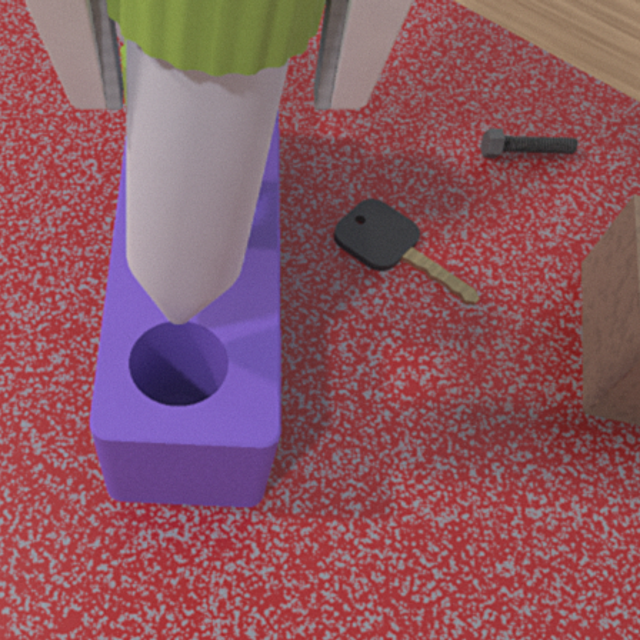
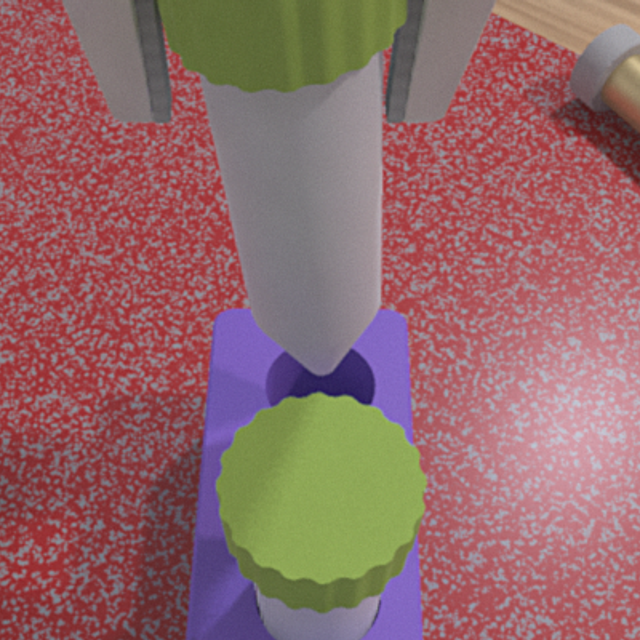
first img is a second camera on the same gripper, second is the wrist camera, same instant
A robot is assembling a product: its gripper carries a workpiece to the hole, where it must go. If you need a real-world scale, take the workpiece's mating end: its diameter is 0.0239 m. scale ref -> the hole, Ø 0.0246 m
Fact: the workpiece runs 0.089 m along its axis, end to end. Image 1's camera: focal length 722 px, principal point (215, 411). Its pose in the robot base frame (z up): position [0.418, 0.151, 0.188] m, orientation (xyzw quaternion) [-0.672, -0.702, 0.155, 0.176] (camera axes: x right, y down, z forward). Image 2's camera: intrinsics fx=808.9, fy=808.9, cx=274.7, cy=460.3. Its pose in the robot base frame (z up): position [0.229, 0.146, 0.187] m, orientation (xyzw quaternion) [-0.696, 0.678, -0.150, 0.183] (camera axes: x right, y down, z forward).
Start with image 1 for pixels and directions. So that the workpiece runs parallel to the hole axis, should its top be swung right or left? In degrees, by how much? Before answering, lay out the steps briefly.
Tip at (178, 313)
50 mm back along its center line: (197, 146)
If it were straight, that would be at (176, 144)
The difference has a component of 20.9 px right
At about 5.91 px/mm, that's 20.9 / 5.91 = 3.5 mm
Its top leans asin(3.5 / 50) = 4° that way, so its tip points left
Answer: 4° left
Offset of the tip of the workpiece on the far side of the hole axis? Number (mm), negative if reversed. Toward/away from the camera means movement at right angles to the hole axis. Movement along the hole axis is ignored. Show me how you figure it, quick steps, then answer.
Image 1: tip at (178, 313), hole at (178, 362)
Image 2: tip at (321, 362), hole at (320, 384)
Let g be the gap along the axis, d the offset away from image 1's camera, and s the offset to the right in image 1
s ≈ 0.1 mm
In image 1 it looks 11.2 mm out along the axis: 0.51 g + 0.86 d = 11.2
In image 2 it looks 4.5 mm out along the axis: 0.54 g - 0.84 d - 0.06 s = 4.5
Solving: g = 14.9 mm, d = 4.2 mm
Answer: 4.2
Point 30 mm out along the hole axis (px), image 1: (177, 288)
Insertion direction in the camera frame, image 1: [-0.04, 0.45, 0.89]
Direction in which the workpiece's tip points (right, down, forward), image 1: [-0.11, 0.45, 0.89]
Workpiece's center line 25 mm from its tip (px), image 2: (313, 282)
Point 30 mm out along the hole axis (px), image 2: (321, 299)
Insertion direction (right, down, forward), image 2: [0.04, 0.46, 0.89]
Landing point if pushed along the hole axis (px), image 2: (320, 401)
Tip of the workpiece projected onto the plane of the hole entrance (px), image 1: (178, 347)
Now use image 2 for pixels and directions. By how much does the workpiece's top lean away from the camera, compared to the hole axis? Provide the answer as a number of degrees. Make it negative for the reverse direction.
0
